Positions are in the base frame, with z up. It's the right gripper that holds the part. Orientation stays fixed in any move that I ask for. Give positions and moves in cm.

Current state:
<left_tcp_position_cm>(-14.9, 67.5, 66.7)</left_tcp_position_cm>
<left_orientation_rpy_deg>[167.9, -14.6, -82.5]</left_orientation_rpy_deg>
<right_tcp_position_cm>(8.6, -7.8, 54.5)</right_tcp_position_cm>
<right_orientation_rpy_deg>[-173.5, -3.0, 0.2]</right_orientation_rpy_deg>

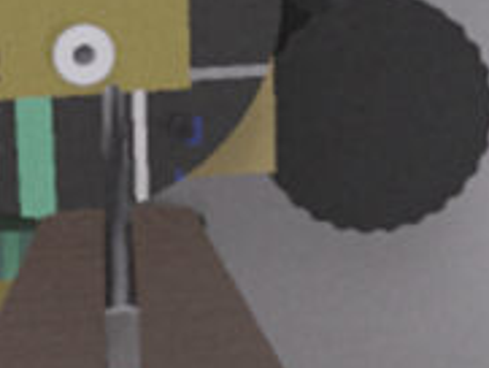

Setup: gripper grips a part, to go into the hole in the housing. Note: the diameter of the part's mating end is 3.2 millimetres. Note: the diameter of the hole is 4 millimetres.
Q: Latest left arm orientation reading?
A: [167.9, -14.6, -82.5]

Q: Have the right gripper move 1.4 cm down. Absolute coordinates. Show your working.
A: Now at (8.6, -7.8, 54.5)
Move by (0.0, 0.0, -1.4)
x: 8.6 + 0.0 = 8.6
y: -7.8 + 0.0 = -7.8
z: 54.5 - 1.4 = 53.1
=> (8.6, -7.8, 53.1)
